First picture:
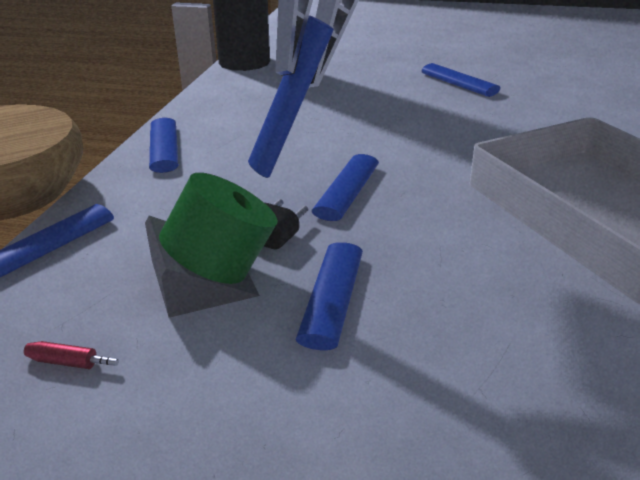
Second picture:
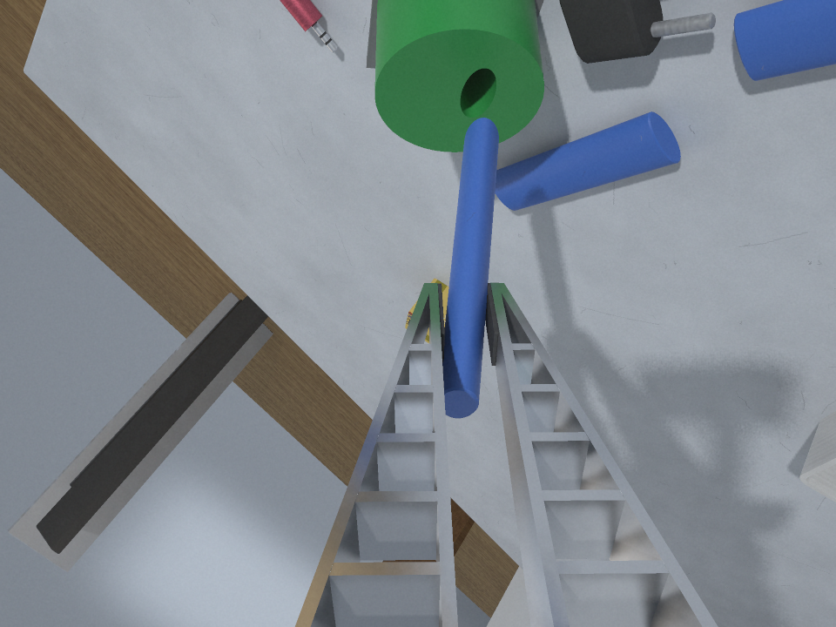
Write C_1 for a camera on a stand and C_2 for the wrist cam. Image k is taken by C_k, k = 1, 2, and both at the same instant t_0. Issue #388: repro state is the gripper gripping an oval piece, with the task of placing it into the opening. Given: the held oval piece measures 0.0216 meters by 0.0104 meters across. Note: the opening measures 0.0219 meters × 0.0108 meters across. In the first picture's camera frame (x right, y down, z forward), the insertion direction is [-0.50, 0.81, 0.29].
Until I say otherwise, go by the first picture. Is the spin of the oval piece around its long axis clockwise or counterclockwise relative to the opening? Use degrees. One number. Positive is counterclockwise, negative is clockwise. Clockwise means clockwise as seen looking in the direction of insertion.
8
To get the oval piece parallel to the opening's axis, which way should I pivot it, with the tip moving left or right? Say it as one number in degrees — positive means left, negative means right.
6
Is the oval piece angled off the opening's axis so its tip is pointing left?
no
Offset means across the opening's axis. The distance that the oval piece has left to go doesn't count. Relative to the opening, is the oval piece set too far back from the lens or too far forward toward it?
Too far back from the lens, 1.0 mm.
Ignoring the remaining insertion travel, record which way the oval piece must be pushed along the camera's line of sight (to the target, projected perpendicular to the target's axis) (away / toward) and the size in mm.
Toward, 1.0 mm
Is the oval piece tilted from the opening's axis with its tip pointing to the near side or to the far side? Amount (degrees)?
far side, 3°
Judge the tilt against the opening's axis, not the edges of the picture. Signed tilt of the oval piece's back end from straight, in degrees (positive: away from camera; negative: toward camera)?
-3°
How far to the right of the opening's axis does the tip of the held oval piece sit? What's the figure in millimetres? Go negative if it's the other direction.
-0.6
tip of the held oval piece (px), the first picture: (258, 169)
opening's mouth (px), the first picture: (242, 200)
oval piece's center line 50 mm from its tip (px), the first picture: (294, 85)
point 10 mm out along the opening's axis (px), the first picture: (250, 185)
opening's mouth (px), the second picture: (478, 94)
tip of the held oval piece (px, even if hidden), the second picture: (481, 141)
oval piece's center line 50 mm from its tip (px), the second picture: (468, 283)
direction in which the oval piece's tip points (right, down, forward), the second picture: [0.11, -0.89, 0.45]
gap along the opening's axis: 20.1 mm
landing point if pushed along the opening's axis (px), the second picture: (478, 91)
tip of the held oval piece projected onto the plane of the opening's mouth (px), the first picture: (241, 199)
